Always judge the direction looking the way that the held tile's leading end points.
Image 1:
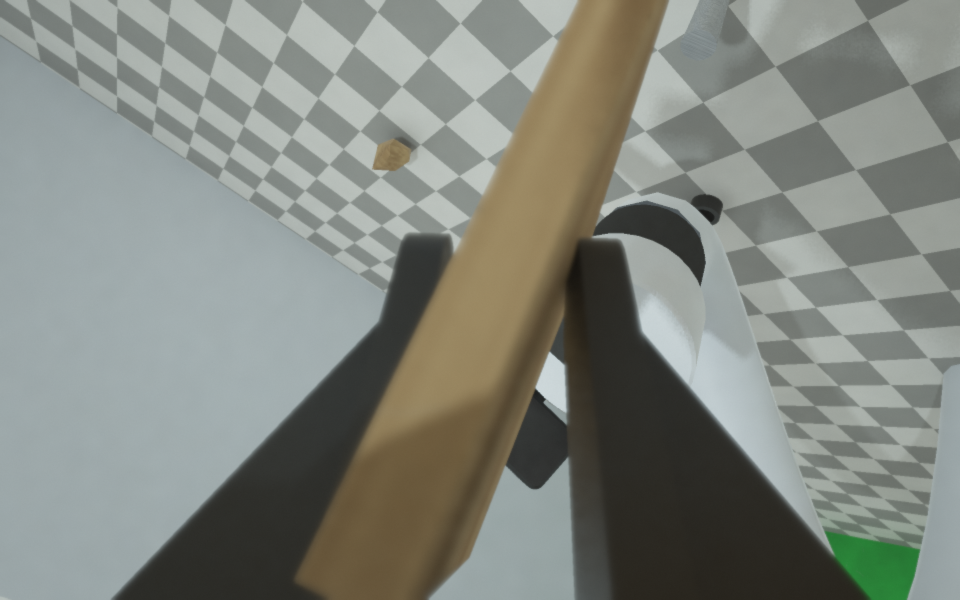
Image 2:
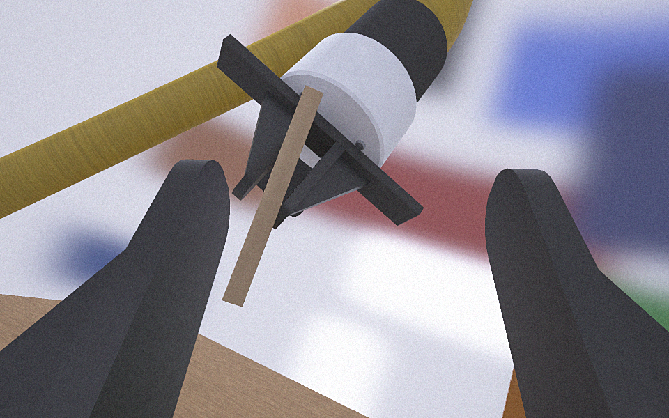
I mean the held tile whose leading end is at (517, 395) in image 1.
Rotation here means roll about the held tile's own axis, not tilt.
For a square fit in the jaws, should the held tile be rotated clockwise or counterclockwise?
counterclockwise
